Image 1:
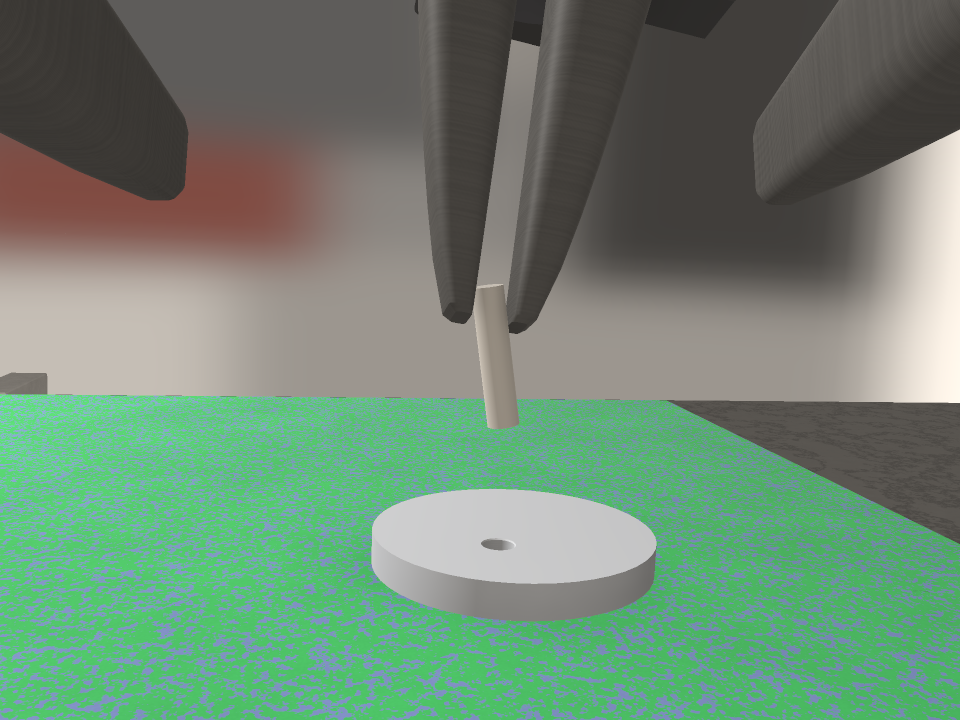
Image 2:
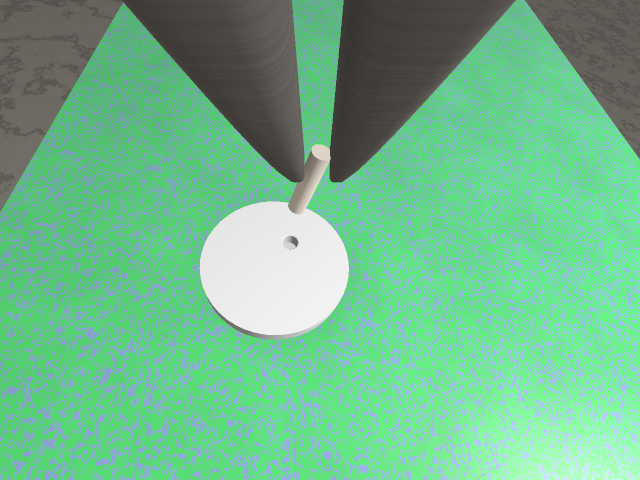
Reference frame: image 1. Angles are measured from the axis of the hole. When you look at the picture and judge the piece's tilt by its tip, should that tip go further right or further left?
The tip should go further left.

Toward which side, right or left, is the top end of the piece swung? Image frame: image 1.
left

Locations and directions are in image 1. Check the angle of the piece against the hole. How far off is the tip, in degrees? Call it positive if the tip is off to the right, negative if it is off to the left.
+9°

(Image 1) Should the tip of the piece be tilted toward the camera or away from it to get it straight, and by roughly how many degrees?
Toward the camera, 2°

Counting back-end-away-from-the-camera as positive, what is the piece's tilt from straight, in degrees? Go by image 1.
-2 degrees

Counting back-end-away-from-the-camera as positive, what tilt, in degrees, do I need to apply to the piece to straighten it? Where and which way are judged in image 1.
2 degrees
